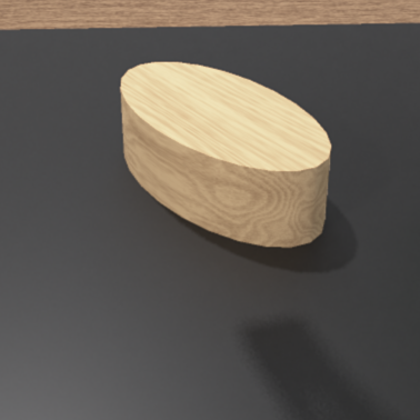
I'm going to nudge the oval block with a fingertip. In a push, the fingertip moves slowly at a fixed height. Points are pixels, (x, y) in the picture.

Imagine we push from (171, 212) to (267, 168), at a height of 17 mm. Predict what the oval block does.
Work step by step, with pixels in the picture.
In the picture, it goes mostly right.
The center of mass is at (217, 145).
The push's line passes below the center of mass.
Pushing right, below the center of mass, turns it counterclockwise.
Answer: It slides, and turns counterclockwise by about 35° (seen from above).
